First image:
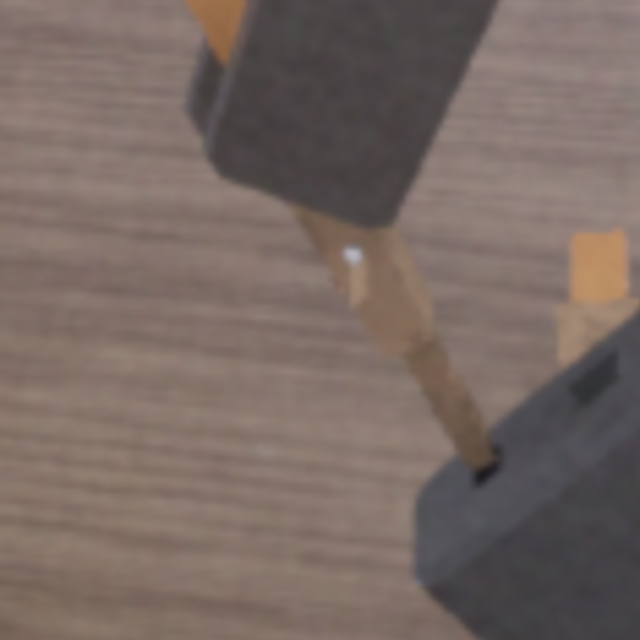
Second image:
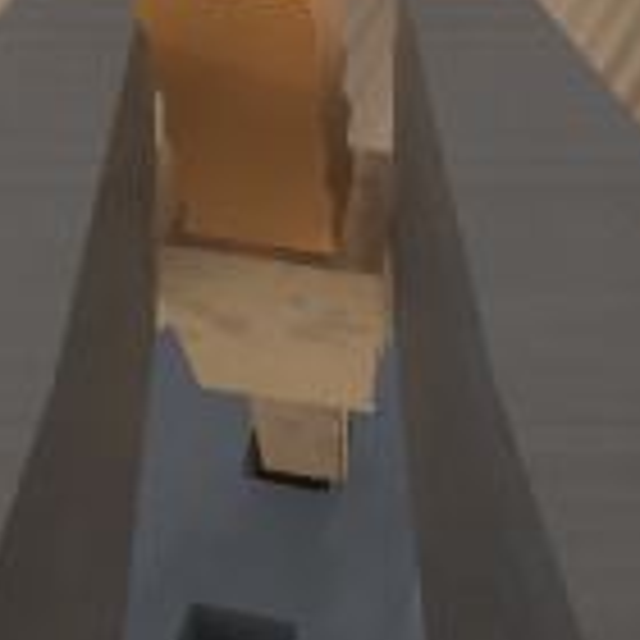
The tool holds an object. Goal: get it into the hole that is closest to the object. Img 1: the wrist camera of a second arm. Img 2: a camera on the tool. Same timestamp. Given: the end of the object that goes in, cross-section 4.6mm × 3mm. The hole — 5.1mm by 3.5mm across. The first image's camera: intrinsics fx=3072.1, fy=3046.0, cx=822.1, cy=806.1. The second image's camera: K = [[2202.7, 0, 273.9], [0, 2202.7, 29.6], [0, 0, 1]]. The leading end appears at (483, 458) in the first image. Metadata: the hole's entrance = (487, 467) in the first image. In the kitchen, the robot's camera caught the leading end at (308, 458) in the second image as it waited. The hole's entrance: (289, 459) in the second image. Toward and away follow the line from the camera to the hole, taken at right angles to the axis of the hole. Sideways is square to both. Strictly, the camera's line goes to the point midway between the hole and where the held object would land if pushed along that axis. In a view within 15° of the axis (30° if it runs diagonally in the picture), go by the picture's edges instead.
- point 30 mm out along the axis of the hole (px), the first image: (257, 250)
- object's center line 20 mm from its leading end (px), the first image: (384, 284)
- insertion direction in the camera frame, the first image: [0.62, 0.59, 0.51]
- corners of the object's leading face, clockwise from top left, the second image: (285, 437), (338, 446), (332, 479), (278, 471)
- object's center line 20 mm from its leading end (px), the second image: (288, 317)
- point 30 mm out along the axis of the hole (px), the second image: (283, 84)
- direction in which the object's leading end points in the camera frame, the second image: [0.06, 0.51, 0.86]
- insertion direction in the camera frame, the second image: [0.01, 0.73, 0.68]
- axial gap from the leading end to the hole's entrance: 0 mm
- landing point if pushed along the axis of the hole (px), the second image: (309, 462)
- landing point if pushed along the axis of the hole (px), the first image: (486, 461)
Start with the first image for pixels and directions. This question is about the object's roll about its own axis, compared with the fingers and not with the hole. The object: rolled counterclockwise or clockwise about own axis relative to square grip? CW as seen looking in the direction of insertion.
clockwise
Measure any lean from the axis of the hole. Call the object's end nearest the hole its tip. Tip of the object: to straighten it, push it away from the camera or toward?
Toward
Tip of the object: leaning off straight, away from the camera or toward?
Away
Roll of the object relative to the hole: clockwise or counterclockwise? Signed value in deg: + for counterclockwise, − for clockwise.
2.5
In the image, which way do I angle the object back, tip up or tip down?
Tip up
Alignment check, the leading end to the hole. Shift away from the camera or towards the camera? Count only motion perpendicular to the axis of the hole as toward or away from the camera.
towards
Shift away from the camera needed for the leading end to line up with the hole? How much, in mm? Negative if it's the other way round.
-1
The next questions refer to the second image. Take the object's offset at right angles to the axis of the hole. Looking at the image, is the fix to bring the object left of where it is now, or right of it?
The fix is to bring it left.
